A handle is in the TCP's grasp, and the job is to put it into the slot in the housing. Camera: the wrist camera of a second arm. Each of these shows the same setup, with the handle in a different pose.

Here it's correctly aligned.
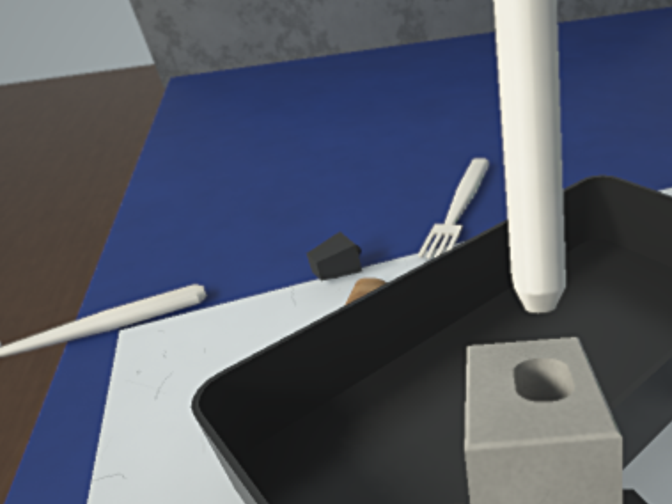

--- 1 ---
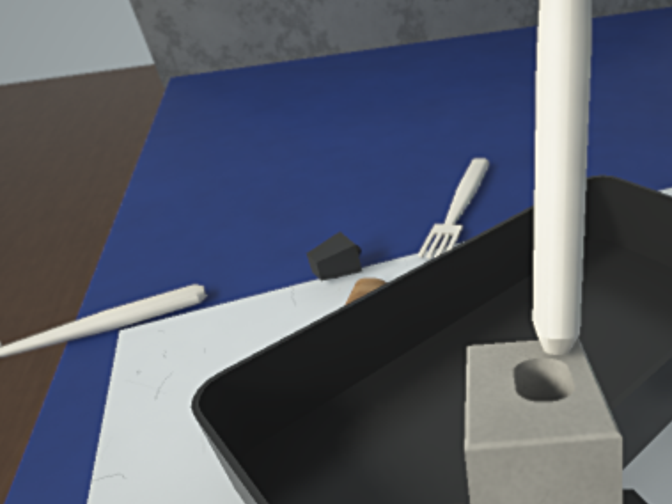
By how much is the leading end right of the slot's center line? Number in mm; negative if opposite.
2
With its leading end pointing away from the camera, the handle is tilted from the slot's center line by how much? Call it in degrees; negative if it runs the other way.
-4
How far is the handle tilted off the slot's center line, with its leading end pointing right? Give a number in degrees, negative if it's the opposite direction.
-4
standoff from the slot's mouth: 0 mm

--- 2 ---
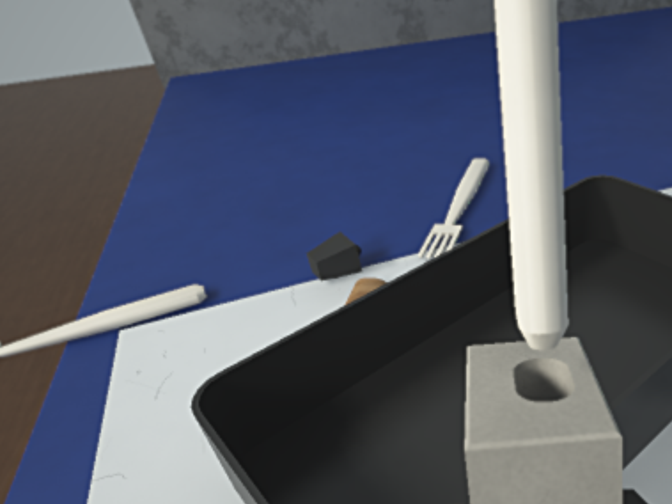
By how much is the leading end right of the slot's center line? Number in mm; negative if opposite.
0
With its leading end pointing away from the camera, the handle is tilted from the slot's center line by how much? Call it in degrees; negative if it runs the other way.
0
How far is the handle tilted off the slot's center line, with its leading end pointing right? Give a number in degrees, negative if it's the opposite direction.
0
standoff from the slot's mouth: 7 mm

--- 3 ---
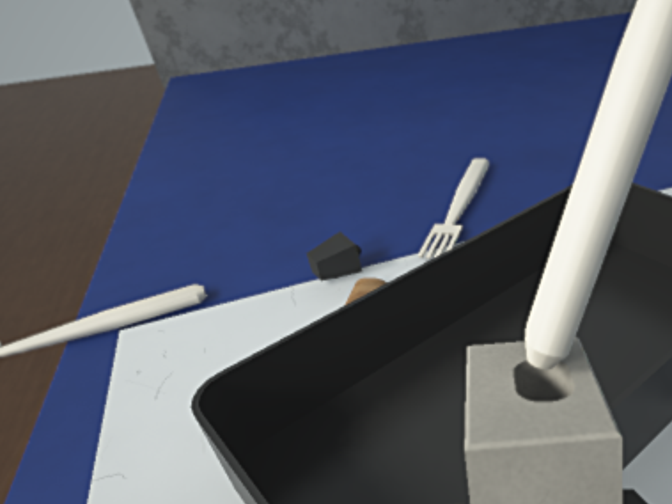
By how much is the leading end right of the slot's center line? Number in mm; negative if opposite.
0
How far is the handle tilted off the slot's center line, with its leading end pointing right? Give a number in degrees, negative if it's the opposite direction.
-20
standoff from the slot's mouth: 1 mm

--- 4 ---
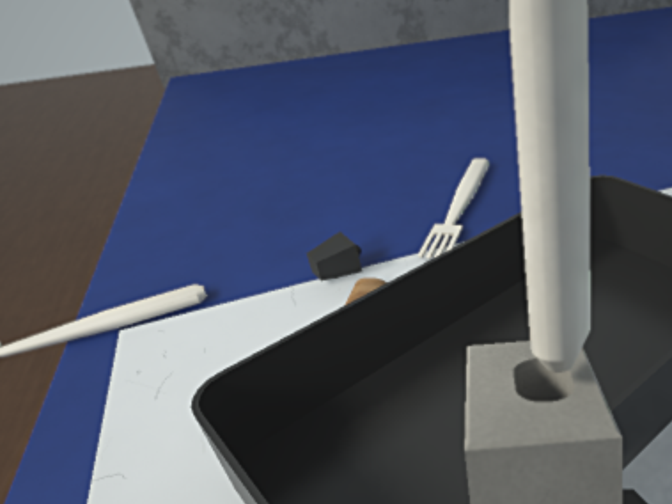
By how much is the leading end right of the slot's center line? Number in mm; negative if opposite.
3
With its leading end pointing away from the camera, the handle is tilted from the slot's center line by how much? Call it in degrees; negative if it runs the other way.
8
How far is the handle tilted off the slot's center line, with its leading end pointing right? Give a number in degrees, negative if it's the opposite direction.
0
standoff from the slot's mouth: 3 mm
